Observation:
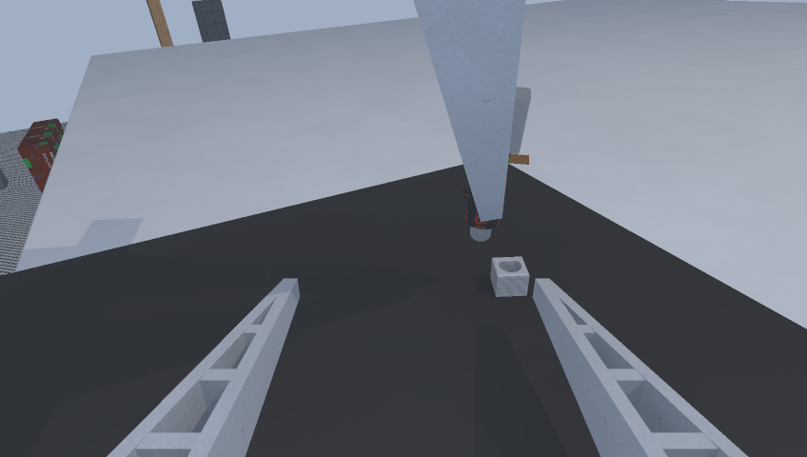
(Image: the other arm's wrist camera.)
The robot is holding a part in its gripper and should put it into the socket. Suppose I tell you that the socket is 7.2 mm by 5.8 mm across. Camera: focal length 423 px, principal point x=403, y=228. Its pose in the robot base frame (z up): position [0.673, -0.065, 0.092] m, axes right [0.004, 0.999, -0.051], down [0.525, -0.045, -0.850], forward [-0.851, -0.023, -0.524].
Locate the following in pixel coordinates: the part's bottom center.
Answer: x=480, y=233

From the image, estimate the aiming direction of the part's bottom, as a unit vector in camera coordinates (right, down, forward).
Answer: [0.05, 0.63, 0.77]

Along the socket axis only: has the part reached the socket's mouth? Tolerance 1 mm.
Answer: no

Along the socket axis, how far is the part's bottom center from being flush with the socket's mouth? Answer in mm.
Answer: 12.1 mm

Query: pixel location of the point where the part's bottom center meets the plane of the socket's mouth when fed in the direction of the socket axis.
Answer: x=478, y=265

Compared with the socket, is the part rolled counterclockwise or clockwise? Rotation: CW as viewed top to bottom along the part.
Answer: clockwise

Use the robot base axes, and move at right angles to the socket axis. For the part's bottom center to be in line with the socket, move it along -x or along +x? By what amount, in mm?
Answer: 0.7 mm +x

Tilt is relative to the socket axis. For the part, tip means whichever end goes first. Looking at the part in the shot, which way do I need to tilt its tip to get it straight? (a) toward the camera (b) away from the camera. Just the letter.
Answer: a

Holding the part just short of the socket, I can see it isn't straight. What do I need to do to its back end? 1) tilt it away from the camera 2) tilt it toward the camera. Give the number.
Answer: 1

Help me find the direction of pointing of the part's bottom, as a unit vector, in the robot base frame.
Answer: [-0.33, 0.00, -0.94]

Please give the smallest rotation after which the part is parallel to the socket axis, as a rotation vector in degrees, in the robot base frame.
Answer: [0, -19, 0]

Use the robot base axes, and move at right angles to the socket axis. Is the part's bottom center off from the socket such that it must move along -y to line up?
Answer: no
